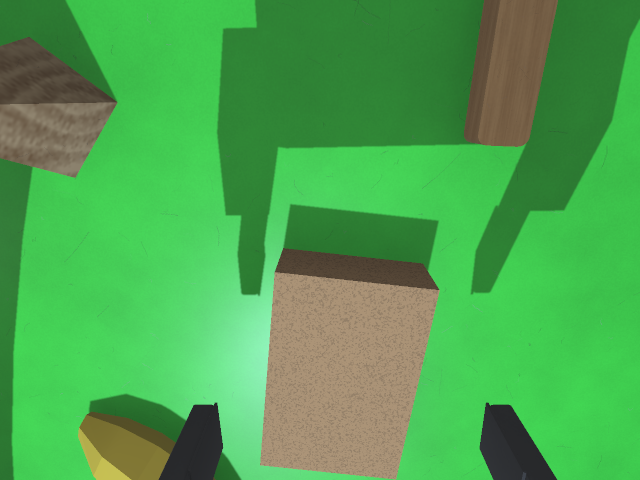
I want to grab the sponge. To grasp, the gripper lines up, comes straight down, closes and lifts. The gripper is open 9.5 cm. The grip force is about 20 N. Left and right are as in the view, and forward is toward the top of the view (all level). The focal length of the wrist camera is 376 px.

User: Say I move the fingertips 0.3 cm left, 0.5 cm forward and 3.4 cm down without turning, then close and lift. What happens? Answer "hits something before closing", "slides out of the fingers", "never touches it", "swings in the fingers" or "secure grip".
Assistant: secure grip
